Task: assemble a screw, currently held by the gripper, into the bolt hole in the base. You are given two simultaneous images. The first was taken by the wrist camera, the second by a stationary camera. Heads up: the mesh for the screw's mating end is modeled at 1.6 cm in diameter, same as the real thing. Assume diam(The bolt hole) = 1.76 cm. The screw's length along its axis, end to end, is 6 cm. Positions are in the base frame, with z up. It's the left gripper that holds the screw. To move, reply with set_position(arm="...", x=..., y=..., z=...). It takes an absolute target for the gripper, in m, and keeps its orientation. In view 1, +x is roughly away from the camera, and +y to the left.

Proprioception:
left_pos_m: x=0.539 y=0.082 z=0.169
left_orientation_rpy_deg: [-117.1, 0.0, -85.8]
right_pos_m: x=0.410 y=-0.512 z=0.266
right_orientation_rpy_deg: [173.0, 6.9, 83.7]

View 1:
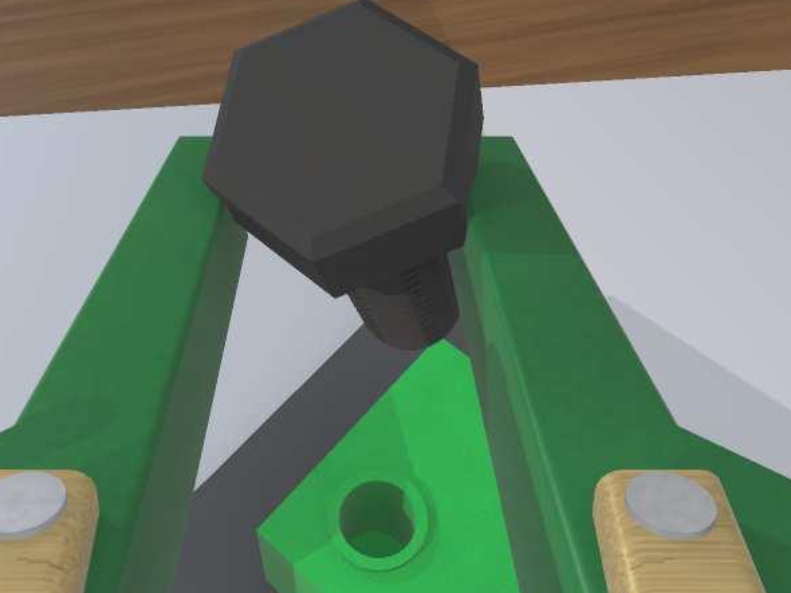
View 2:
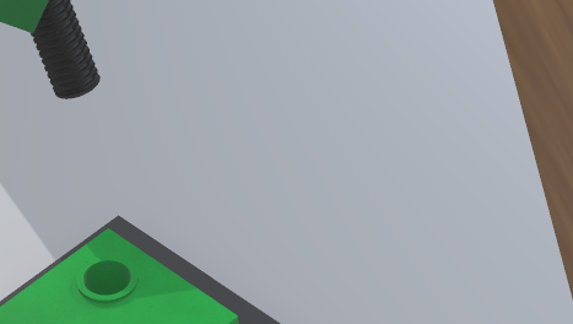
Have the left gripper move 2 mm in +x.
set_position(arm="left", x=0.541, y=0.082, z=0.169)

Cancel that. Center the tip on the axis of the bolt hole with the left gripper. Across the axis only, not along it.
set_position(arm="left", x=0.540, y=0.085, z=0.169)

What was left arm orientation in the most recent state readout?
[-117.1, 0.0, -85.8]
